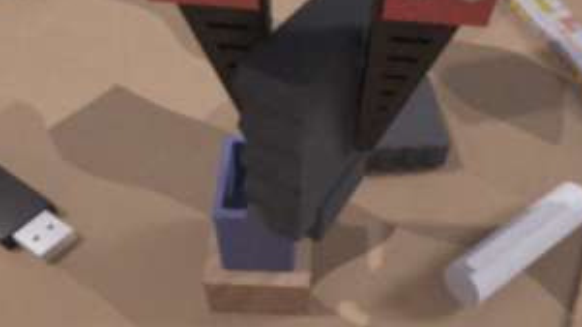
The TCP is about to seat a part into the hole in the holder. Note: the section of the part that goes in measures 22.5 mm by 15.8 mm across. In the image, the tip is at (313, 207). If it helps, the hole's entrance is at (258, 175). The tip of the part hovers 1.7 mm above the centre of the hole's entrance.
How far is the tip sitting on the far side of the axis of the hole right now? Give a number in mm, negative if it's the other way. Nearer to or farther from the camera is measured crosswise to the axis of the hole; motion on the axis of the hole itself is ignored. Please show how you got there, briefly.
Tip at (313, 207), hole at (258, 175)
Gap along the axis ≈ 1.7 mm
Pushed straight in, it lands at (313, 211)
Its miss has a component of 36.7 px towards the camera
Scale that way ≈ 3.11 px/mm
Offset = 36.7 / 3.11 = 11.8 mm
=> -11.8
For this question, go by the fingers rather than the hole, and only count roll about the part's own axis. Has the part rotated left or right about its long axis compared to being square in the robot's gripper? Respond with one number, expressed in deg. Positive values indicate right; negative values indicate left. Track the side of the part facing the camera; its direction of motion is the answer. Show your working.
Across its tip, its midline runs from (291, 197) to (336, 217)
Square in the fingers, that would run from (287, 206) to (339, 209)
So it's rolled about 27° left
=> -27
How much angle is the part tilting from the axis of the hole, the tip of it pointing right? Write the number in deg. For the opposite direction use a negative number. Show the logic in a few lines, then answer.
Tip at (313, 207)
30 mm back along its center line: (318, 111)
If it were straight, that would be at (318, 118)
The difference has a component of 0.3 px right
At about 4.9 px/mm, that's 0.3 / 4.9 = 0.1 mm
Its tail end leans asin(0.1 / 30) = 0° that way
=> 0
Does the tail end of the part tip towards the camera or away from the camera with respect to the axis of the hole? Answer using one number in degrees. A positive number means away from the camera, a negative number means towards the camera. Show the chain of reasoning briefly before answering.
If it were straight, the part would be seen about 37° from end-on
It's seen about 41° from end-on
Its tail end leans 41 - 37 = 4° away from the camera, so its tip points towards the camera
=> 4
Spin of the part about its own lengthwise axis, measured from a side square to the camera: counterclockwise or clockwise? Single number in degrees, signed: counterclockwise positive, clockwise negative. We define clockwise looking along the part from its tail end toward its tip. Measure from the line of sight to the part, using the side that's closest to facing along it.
-27
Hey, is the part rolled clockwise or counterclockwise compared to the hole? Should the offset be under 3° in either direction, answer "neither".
Clockwise
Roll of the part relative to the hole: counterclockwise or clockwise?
Clockwise
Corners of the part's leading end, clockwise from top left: (309, 175), (353, 194), (318, 243), (272, 222)
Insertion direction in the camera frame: [-0.09, 0.57, 0.81]
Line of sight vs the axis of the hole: 40°
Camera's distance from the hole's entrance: 15.2 cm
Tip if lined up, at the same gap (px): (258, 171)
